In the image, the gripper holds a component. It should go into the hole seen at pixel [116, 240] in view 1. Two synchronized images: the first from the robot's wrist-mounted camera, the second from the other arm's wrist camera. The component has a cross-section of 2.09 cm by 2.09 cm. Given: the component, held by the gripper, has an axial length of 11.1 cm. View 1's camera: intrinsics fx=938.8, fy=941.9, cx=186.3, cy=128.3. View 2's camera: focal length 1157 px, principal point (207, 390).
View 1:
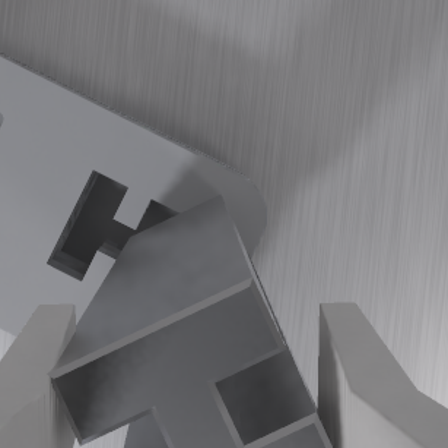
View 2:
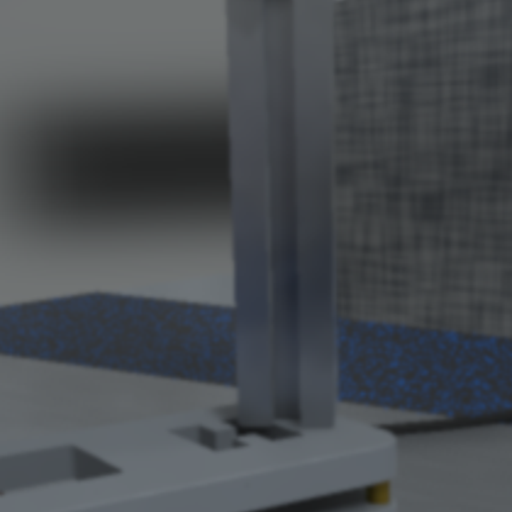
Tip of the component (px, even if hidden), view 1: (196, 260)
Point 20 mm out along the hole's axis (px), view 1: (107, 252)
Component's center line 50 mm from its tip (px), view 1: (197, 305)
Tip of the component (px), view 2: (289, 417)
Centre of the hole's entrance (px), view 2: (234, 432)
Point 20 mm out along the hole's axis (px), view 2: (231, 341)
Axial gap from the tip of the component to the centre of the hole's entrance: 0.2 mm
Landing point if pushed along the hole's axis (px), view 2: (289, 417)
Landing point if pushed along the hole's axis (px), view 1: (196, 260)
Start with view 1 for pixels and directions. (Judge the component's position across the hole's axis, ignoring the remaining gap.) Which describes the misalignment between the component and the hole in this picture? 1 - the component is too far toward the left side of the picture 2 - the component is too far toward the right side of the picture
2
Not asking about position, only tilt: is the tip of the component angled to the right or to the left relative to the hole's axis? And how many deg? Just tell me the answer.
0 deg
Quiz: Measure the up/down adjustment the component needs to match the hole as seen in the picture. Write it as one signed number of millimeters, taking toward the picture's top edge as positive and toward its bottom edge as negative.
+4.2 mm
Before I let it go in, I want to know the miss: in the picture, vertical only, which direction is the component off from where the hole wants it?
Down
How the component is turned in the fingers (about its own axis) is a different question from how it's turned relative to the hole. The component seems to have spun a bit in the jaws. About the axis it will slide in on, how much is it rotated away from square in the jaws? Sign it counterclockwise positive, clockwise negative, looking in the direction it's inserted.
25°
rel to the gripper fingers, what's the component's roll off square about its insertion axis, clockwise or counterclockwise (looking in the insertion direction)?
counterclockwise
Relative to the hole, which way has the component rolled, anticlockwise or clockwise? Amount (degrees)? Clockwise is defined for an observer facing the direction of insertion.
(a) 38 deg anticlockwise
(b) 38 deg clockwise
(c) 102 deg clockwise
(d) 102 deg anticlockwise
b
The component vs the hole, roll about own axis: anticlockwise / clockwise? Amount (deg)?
Clockwise, 38 deg
